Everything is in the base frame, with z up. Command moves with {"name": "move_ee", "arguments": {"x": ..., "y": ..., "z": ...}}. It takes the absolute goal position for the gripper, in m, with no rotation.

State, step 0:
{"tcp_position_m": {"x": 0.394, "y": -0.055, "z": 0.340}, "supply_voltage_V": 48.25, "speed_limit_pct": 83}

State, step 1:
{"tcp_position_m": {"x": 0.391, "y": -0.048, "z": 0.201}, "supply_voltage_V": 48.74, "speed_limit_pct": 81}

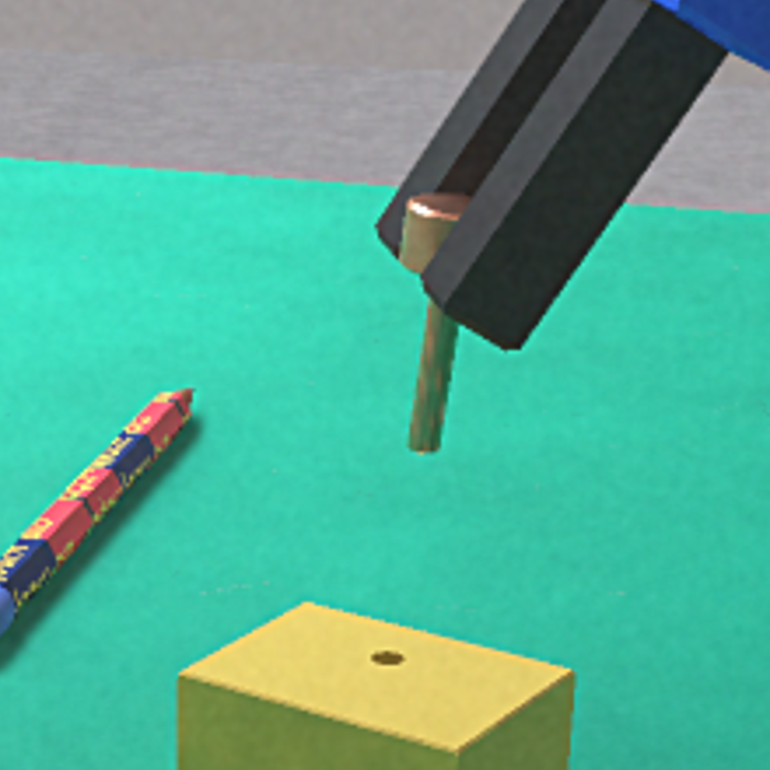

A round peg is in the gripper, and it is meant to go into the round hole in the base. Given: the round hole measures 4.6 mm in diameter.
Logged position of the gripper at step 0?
{"x": 0.394, "y": -0.055, "z": 0.340}
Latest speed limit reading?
81%
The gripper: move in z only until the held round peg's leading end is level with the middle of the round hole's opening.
{"name": "move_ee", "arguments": {"x": 0.391, "y": -0.048, "z": 0.171}}
